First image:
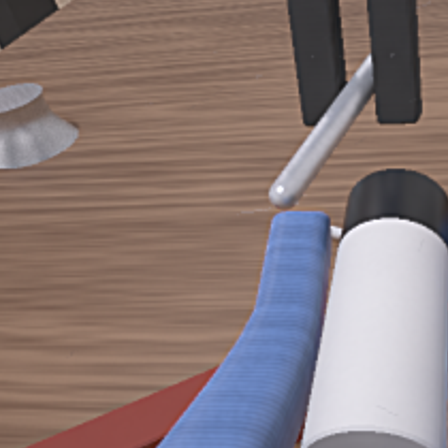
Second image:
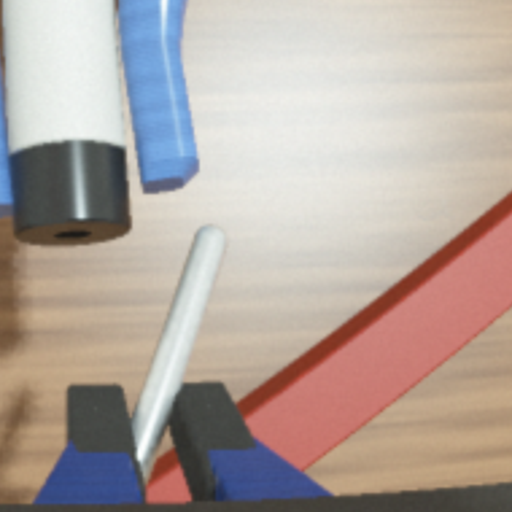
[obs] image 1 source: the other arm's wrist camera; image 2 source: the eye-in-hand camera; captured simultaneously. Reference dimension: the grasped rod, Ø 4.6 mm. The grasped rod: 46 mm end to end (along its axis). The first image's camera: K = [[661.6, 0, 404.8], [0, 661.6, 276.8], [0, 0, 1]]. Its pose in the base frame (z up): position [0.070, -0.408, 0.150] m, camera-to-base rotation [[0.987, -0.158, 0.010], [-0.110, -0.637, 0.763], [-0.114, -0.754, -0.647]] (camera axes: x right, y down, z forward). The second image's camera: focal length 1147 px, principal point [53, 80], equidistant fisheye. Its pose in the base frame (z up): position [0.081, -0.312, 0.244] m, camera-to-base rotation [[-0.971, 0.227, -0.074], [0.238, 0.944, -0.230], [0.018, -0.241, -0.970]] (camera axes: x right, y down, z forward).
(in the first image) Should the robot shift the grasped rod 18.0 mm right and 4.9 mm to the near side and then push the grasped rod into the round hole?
No. Tilt the grasped rod's rear end 19° left and 17° to the far side, pivoting on its leading end. Then make that move, and push it straight in.
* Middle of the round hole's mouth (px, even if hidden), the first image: [399, 208]
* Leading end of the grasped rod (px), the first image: [276, 205]
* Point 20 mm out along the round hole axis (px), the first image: [407, 130]
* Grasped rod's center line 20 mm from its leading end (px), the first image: [339, 118]
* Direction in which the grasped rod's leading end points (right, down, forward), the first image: [-0.43, 0.78, -0.46]
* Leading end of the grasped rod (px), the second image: [215, 226]
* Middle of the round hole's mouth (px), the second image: [72, 234]
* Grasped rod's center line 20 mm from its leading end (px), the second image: [168, 366]
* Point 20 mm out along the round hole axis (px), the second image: [82, 387]
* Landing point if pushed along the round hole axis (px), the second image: [215, 223]
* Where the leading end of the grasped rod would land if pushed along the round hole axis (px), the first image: [276, 207]
